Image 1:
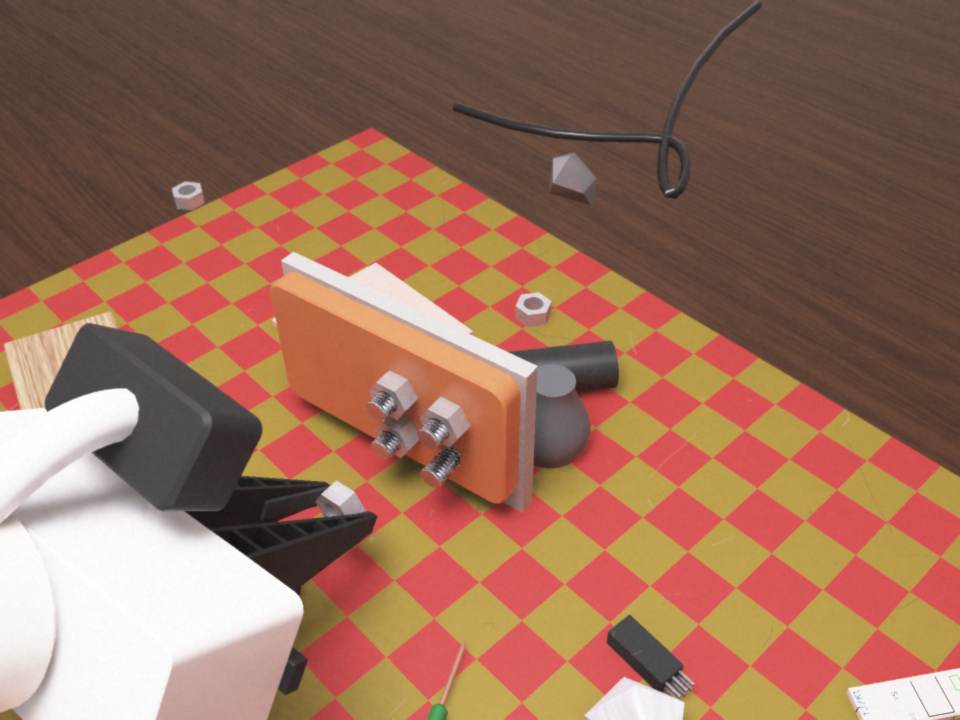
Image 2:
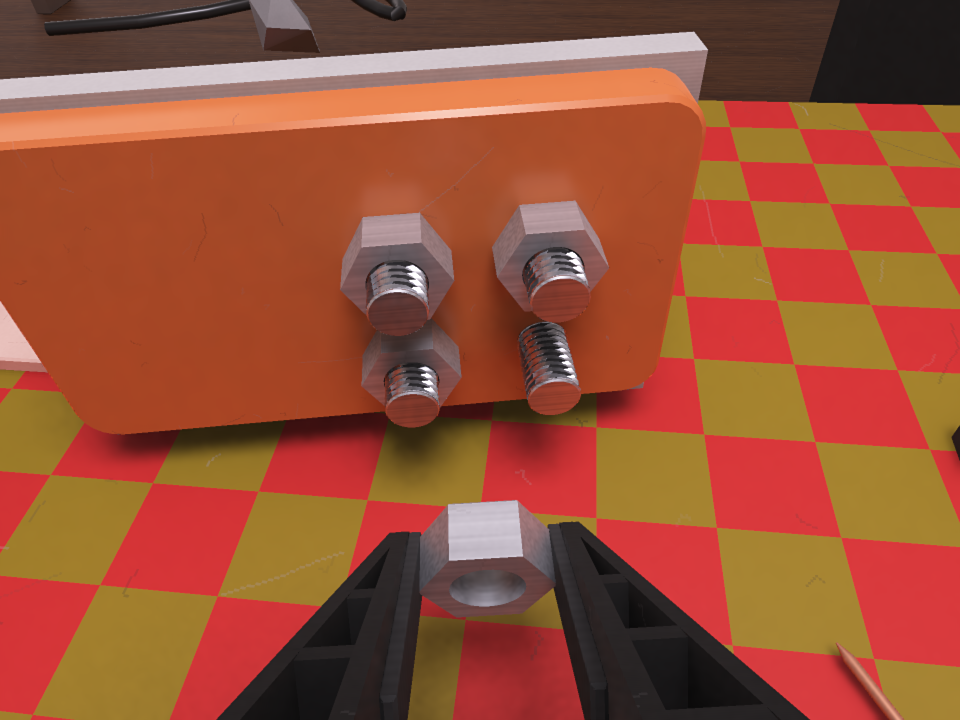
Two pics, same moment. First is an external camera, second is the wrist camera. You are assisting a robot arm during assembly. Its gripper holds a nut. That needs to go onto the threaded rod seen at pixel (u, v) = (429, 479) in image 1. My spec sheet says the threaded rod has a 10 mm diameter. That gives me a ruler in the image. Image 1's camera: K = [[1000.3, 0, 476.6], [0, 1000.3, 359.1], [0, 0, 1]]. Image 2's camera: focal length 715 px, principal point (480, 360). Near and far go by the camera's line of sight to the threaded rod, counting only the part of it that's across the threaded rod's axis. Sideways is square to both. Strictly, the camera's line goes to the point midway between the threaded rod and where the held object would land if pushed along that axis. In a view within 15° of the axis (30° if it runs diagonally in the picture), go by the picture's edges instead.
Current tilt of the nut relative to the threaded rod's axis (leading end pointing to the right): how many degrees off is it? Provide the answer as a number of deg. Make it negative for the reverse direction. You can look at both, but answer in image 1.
2
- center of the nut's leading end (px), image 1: (348, 499)
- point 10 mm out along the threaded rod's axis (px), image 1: (414, 495)
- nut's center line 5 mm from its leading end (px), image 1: (339, 507)
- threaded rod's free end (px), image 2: (554, 398)
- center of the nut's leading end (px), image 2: (484, 532)
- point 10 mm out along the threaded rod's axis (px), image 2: (564, 442)
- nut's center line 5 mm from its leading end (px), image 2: (486, 564)
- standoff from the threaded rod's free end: 30.3 mm
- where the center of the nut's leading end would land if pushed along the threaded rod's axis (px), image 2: (468, 377)
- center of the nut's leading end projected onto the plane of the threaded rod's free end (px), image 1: (398, 449)
